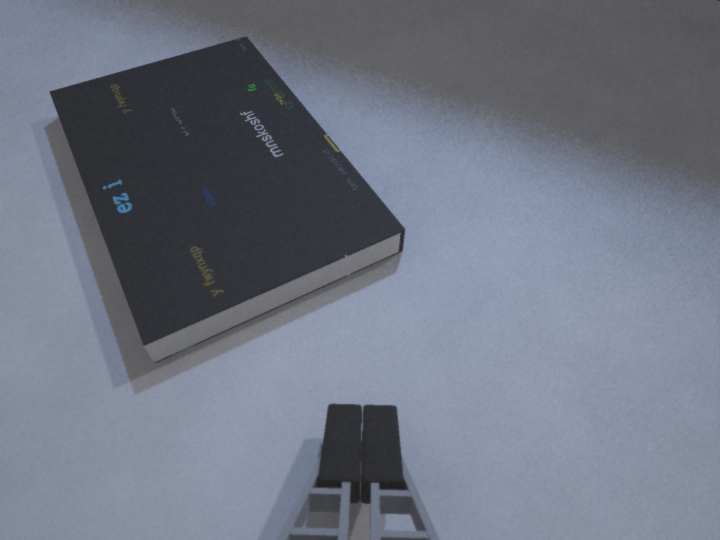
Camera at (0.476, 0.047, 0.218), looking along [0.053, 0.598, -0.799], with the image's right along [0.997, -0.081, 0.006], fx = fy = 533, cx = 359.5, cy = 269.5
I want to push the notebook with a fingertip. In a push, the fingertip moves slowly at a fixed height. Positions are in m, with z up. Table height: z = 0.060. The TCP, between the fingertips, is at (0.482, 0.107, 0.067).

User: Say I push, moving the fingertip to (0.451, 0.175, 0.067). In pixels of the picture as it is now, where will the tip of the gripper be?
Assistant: (261, 242)

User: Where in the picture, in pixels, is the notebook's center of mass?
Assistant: (210, 164)

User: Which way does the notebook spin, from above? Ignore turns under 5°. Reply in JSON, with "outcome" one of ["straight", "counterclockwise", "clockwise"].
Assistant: {"outcome": "straight"}
